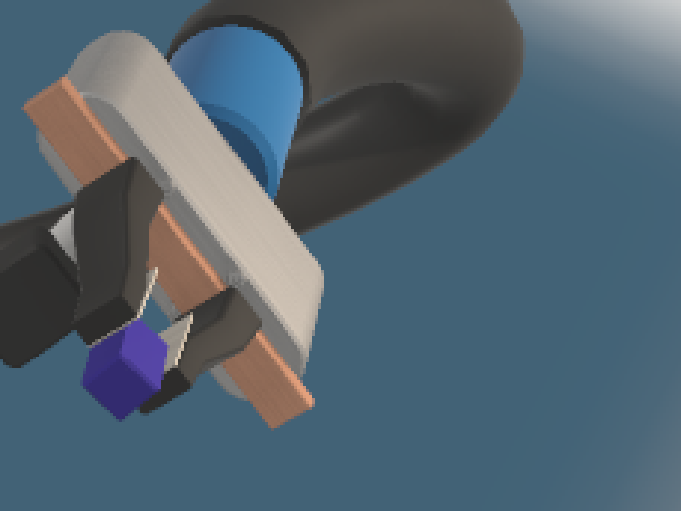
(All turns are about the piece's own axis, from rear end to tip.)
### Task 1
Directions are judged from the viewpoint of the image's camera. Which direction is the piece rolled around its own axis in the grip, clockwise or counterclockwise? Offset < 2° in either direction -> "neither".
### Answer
counterclockwise
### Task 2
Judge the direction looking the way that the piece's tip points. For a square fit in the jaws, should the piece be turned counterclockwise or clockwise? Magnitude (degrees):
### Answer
8° counterclockwise
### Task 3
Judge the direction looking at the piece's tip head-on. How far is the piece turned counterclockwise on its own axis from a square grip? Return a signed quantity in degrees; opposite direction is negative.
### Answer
+8
